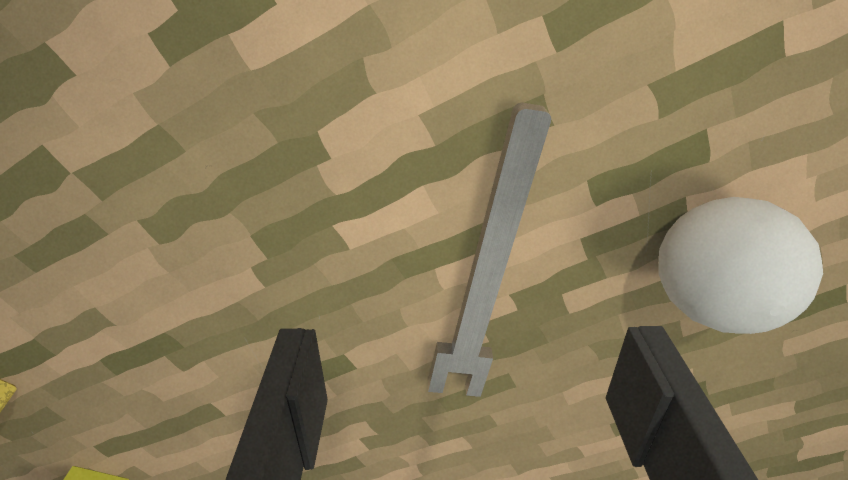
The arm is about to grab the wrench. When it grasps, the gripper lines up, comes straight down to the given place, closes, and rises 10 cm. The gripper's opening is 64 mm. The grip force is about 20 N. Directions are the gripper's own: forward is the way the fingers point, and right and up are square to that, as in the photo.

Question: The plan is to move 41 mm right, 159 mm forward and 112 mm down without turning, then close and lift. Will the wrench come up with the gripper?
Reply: Yes.

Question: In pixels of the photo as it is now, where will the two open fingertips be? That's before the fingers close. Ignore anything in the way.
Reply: [452, 293] and [553, 292]

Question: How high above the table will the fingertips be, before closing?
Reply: 6 mm

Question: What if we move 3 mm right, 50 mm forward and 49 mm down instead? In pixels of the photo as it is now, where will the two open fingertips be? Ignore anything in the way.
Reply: [369, 350] and [544, 349]

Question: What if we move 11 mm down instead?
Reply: [328, 398] and [604, 396]
